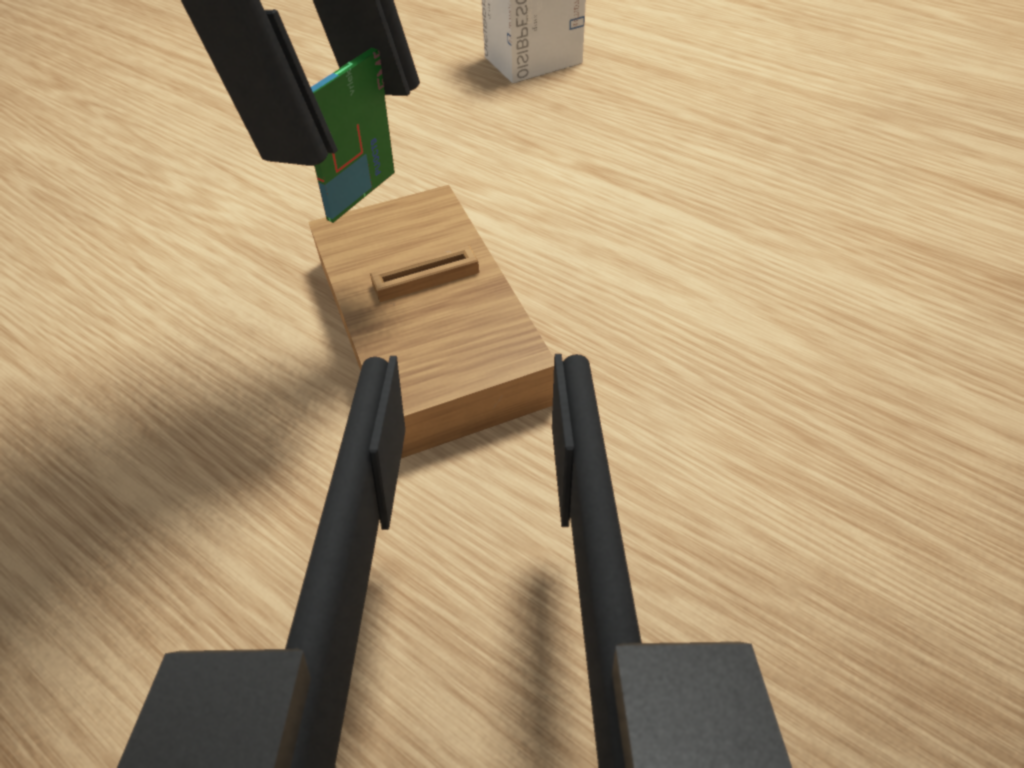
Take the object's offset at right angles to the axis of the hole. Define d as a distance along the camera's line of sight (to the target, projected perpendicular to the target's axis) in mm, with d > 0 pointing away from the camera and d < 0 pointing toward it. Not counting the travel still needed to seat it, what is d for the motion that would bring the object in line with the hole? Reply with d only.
2.9

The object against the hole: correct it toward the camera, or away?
away

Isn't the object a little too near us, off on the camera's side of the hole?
Yes

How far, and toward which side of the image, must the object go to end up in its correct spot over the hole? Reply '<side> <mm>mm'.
right 12.5mm

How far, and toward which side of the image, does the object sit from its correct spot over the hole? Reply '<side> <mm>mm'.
left 12.5mm

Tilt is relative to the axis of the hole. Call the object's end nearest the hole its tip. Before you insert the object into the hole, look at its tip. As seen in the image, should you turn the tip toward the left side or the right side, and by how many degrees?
The right side, 2 degrees

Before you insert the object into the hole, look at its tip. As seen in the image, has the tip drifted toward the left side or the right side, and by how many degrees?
The left side, 2 degrees

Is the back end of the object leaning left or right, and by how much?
Right, 2°

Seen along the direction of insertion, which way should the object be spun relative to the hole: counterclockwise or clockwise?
It should be spun clockwise.

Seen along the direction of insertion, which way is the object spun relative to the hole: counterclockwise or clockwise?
It's spun counterclockwise.

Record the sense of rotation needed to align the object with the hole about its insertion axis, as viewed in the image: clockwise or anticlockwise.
clockwise
